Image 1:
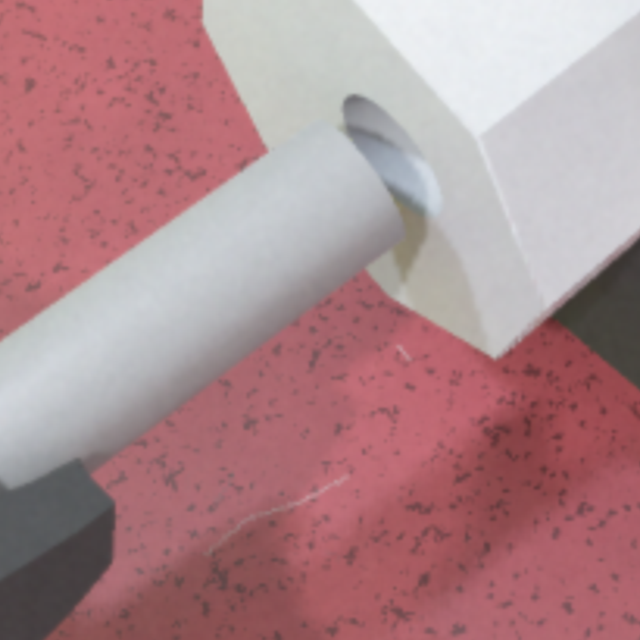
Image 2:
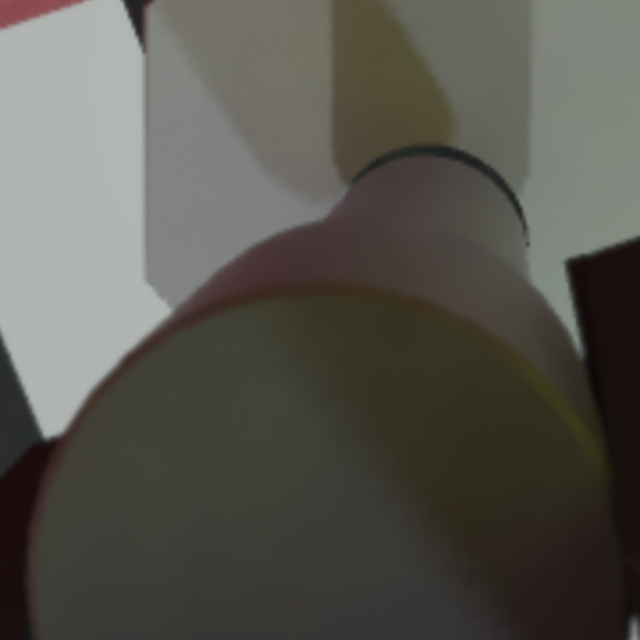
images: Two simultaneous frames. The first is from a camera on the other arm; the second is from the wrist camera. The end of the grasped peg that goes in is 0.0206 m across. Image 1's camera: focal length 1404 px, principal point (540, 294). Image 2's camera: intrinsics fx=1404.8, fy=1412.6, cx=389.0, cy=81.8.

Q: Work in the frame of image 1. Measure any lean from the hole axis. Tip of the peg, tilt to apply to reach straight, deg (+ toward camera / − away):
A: -5°
